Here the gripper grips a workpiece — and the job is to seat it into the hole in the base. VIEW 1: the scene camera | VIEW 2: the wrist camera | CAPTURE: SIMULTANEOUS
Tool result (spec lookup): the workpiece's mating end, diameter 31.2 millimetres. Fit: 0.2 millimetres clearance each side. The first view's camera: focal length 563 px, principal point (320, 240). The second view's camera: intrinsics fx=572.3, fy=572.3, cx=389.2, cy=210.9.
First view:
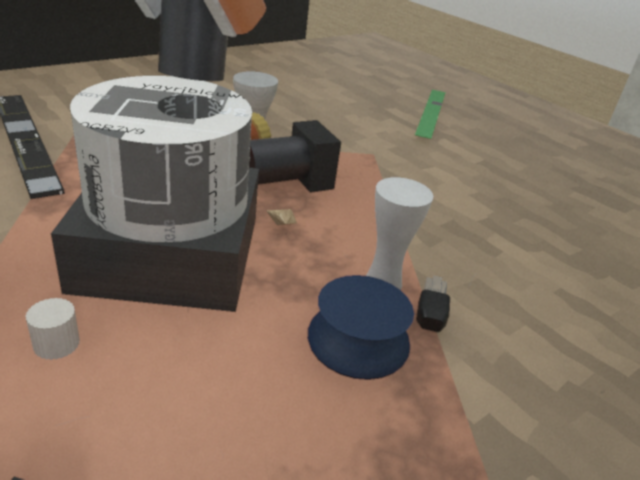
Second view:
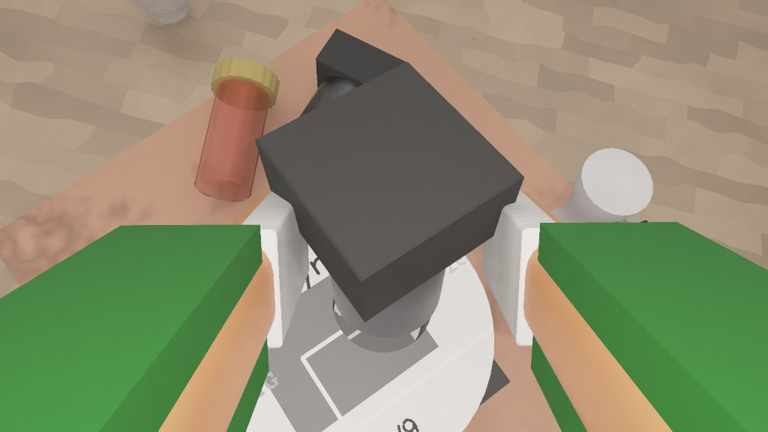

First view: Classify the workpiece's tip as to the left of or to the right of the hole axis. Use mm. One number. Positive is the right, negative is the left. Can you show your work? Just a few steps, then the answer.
Lower end at (191, 74), hole at (189, 106)
Gap along the axis ≈ 15.6 mm
Pushed straight in, it lands at (191, 105)
Its miss has a component of 1.9 px to the right
Scale that way ≈ 2.06 px/mm
Offset = 1.9 / 2.06 = 0.9 mm
Answer: +0.9

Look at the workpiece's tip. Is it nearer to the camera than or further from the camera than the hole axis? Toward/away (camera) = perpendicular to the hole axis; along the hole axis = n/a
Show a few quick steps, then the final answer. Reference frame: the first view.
The first view: lower end at (191, 74), hole at (189, 106)
The second view: lower end at (386, 285), hole at (383, 301)
Let g be the gap along the axis, d the offset away from the first view's camera, and s the offset to the right in the first view
s ≈ 0.9 mm
In the first view it looks 14.9 mm out along the axis: 0.93 g + 0.37 d = 14.9
In the second view it looks -0.5 mm across the axis (right is positive): -0.92 d + 0.4 s = -0.5
Solving: g = 15.6 mm, d = 0.9 mm
Answer: further

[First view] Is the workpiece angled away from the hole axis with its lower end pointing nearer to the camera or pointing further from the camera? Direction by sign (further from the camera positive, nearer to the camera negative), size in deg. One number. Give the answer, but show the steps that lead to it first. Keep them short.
If it were straight, the workpiece would be seen about 71° from end-on
It's seen about 82° from end-on
Its back end leans 82 - 71 = 11° further from the camera, so its lower end points nearer to the camera
Answer: -11

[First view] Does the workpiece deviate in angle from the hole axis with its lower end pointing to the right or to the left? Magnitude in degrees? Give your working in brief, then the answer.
Lower end at (191, 74)
30 mm back along its center line: (196, 8)
If it were straight, that would be at (190, 9)
The difference has a component of 5.5 px to the right
At about 2.25 px/mm, that's 5.5 / 2.25 = 2.4 mm
Its back end leans asin(2.4 / 30) = 5° that way, so its lower end points to the left
Answer: left, 5°
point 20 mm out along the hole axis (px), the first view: (189, 66)
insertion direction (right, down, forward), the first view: [-0.12, 0.82, 0.56]
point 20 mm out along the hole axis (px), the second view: (388, 286)
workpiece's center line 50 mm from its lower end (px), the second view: (387, 189)
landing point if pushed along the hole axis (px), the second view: (382, 297)
